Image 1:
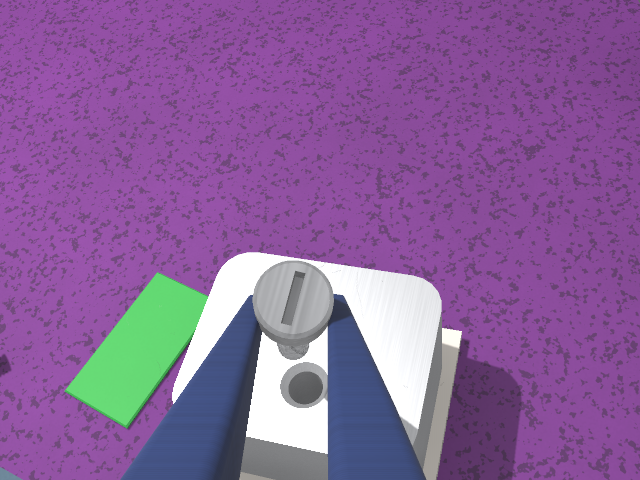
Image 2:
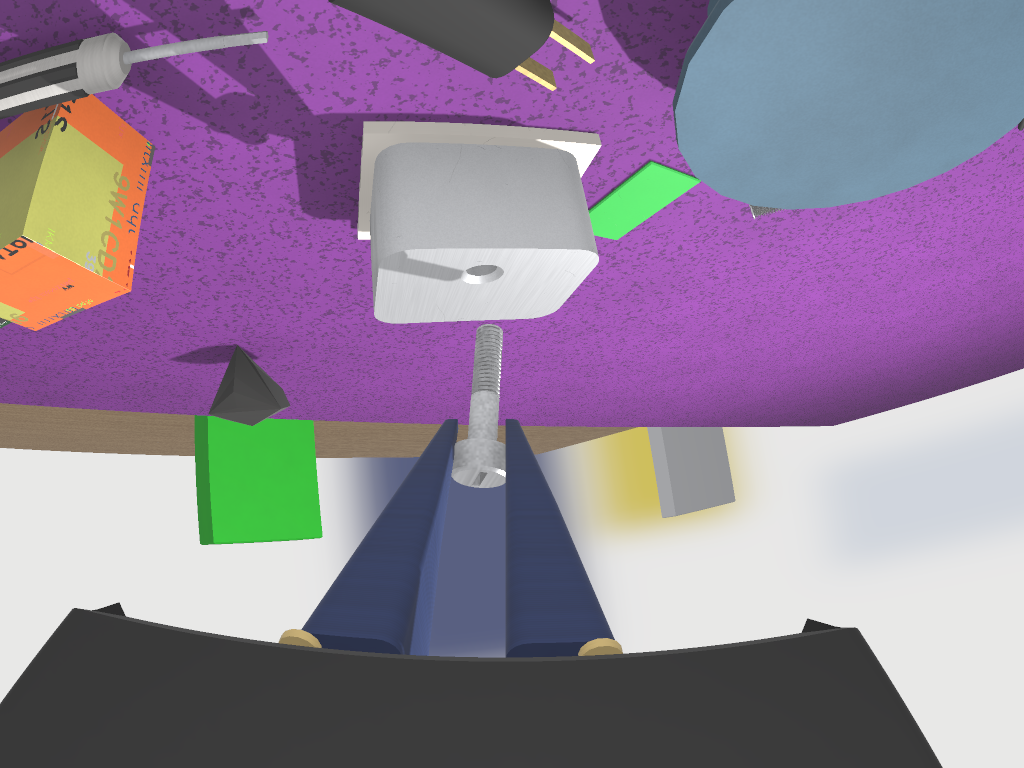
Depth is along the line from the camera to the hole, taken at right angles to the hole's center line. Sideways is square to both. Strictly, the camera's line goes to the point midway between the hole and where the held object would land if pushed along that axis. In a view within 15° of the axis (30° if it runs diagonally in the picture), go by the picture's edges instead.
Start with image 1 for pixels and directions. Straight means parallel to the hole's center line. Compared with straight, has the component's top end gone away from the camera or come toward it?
Toward
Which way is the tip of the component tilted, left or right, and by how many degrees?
Left, 4 degrees
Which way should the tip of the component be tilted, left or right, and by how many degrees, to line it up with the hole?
Right, 4 degrees
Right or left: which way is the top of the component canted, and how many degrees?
Right, 4 degrees
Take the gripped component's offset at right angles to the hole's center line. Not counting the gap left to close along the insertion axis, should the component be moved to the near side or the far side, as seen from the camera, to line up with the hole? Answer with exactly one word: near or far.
near
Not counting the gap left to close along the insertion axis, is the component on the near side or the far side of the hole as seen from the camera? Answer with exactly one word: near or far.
far
